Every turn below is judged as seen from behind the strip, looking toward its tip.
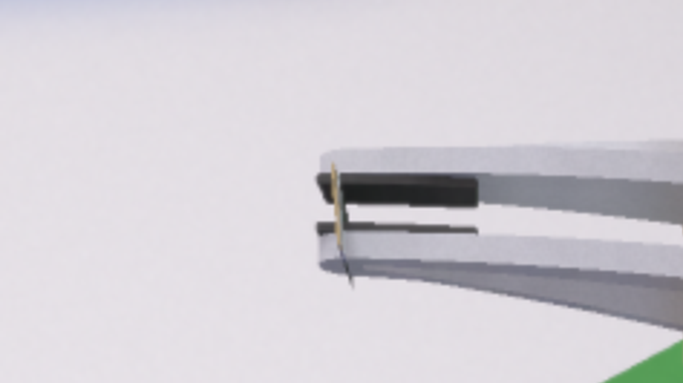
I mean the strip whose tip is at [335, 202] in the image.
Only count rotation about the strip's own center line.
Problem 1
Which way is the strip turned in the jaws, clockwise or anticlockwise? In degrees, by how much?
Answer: 5° clockwise
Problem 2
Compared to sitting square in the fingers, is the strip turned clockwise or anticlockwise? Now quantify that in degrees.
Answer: 5° clockwise
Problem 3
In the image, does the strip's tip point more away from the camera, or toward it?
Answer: toward
